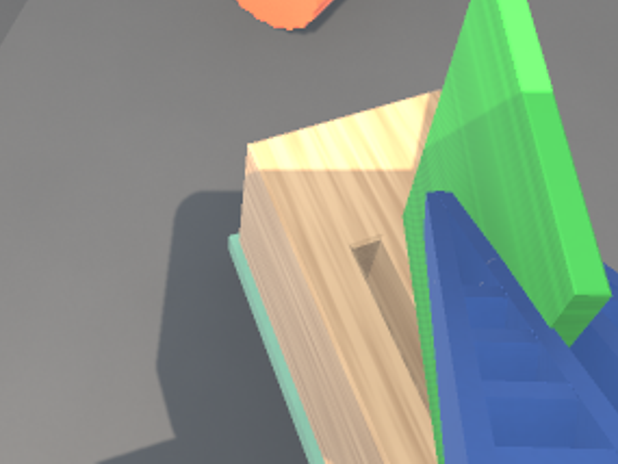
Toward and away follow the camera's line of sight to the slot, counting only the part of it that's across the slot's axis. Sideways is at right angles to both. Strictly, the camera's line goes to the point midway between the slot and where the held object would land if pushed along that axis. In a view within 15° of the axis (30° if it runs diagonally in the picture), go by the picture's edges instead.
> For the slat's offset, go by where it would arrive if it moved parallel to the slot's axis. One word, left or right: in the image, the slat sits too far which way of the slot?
left
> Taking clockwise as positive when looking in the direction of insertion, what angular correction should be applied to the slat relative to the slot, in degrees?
-19.5°
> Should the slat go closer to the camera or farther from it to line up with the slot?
Closer
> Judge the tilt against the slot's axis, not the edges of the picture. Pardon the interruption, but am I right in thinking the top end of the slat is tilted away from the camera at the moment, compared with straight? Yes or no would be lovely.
No
